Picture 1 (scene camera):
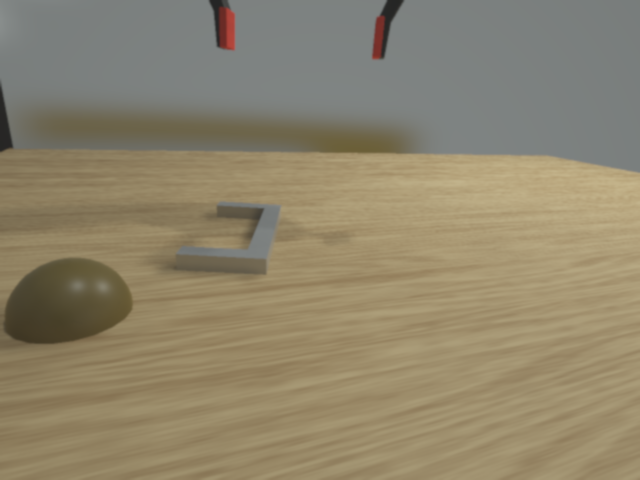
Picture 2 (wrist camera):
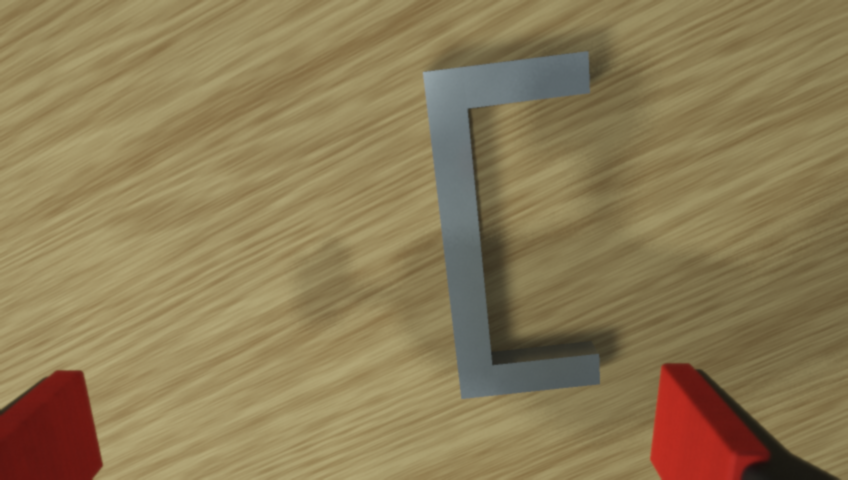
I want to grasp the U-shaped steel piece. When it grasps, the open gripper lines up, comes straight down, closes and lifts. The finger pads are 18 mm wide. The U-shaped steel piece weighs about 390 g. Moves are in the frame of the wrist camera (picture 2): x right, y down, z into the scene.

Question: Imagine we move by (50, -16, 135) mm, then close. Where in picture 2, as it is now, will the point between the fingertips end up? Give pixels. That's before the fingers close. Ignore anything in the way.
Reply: (519, 280)

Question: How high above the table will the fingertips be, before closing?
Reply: 20 mm

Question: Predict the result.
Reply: The fingers miss it, and close on air.

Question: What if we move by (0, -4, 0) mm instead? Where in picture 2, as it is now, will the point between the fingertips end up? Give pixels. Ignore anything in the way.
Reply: (374, 395)

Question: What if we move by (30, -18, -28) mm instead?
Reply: (574, 350)
